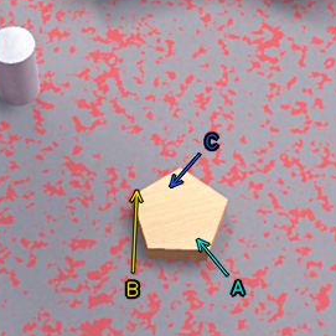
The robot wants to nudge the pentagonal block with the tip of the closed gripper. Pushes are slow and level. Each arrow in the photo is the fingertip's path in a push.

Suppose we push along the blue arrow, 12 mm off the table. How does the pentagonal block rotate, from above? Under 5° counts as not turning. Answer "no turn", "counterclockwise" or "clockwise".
counterclockwise
